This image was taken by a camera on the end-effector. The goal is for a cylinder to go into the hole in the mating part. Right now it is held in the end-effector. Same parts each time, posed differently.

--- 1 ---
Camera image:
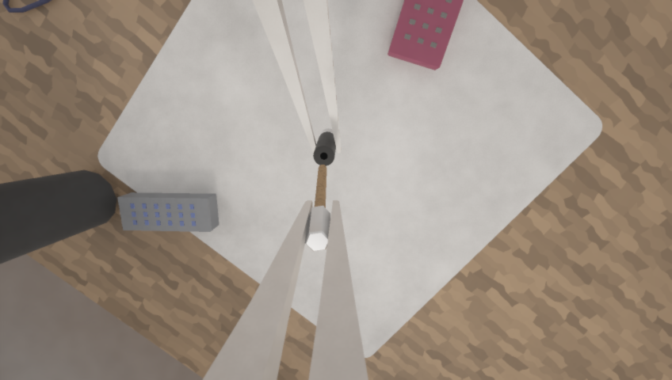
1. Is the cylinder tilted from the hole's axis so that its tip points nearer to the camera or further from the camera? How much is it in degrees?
2° further

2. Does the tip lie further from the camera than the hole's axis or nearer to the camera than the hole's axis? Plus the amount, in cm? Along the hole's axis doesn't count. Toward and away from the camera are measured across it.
0.34 cm nearer

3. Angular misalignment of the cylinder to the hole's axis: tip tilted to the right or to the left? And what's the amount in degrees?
3° left

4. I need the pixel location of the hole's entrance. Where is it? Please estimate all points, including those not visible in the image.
(323,156)

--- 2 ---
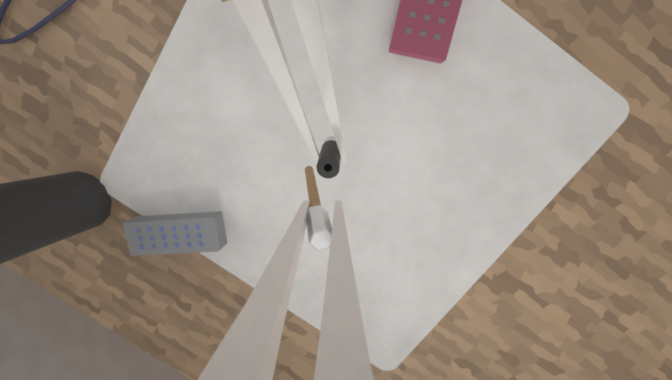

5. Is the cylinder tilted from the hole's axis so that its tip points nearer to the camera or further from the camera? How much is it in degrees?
4° further

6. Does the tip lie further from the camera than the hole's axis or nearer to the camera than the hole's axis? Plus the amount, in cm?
0.10 cm nearer

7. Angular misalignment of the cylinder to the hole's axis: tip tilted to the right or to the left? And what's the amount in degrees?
9° left

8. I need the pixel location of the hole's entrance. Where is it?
(328,167)

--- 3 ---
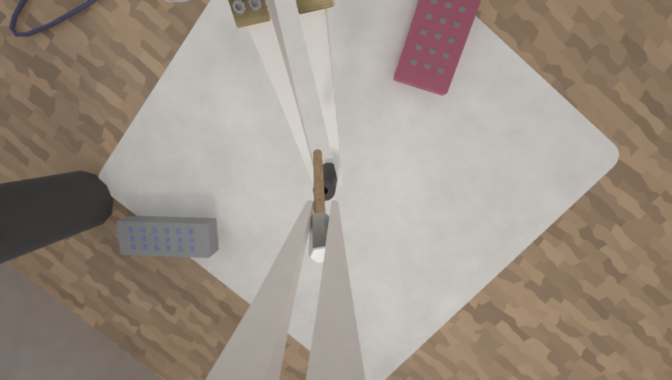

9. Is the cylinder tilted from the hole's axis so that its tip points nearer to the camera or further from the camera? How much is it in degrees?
10° nearer

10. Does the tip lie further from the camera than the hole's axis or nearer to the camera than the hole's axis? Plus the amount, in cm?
2.54 cm nearer

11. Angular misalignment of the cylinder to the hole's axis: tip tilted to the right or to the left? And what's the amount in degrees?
11° left

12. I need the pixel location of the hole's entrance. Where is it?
(324,190)

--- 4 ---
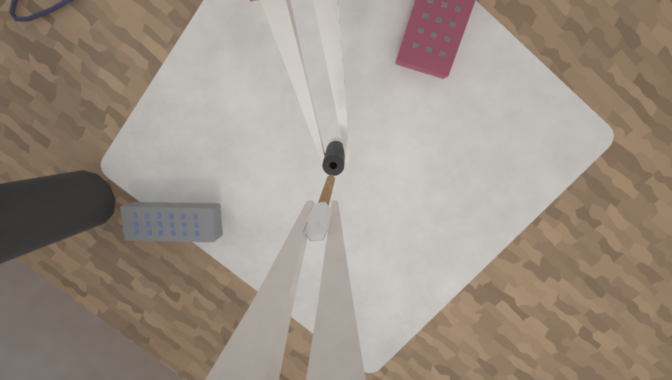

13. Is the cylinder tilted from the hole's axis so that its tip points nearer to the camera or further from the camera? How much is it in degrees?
7° further

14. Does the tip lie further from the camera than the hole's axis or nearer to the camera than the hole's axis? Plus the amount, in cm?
0.00 cm

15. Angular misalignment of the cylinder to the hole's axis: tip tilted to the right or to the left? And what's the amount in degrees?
2° right

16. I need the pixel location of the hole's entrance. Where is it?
(333,165)

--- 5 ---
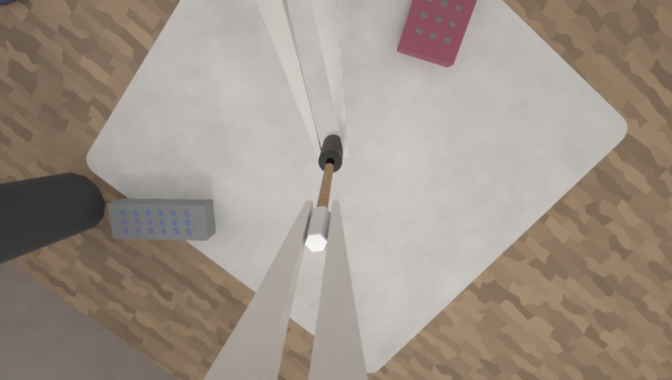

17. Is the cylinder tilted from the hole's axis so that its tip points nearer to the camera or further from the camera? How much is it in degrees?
0°

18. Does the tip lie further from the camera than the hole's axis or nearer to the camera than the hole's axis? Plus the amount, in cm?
0.00 cm

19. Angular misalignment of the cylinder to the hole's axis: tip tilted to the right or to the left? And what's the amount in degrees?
0°

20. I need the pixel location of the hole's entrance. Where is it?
(330,161)

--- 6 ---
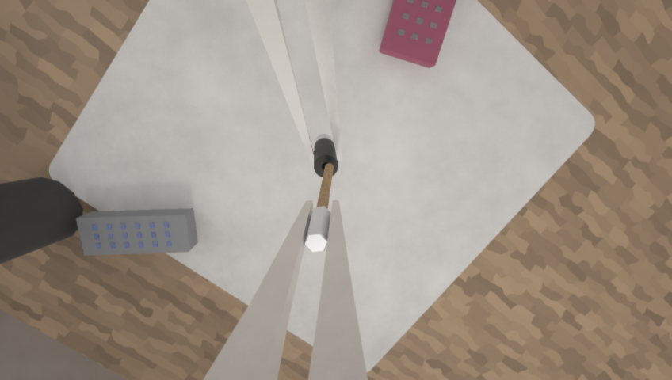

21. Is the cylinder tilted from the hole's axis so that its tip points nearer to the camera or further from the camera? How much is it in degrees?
1° further

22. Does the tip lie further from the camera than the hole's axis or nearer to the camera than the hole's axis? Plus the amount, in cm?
0.10 cm nearer

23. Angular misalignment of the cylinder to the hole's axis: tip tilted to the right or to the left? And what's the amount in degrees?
6° right

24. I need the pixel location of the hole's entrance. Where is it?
(325,166)

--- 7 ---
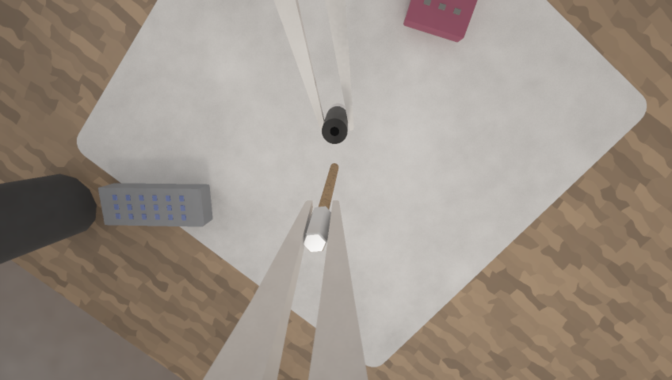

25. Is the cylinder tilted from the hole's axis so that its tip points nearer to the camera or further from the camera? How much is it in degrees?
1° nearer

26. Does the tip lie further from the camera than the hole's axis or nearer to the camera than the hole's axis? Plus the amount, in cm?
1.89 cm further

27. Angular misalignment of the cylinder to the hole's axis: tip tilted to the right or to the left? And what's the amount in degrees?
3° right

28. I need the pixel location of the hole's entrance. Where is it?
(334,131)

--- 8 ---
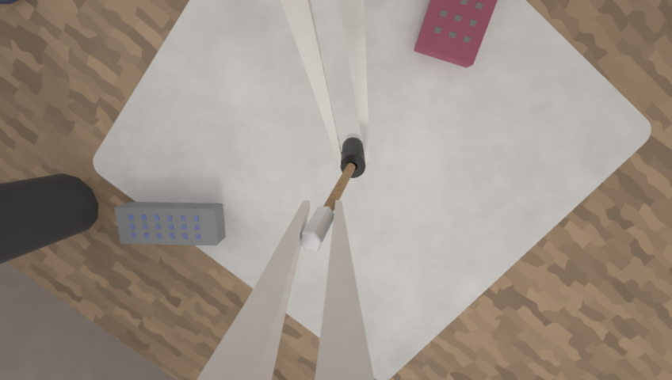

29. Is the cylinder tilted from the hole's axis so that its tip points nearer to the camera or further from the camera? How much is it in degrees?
0°

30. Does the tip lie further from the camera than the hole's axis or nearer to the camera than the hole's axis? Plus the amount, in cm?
0.00 cm

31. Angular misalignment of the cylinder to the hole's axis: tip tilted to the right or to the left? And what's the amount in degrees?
11° right

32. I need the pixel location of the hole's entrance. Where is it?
(353,166)
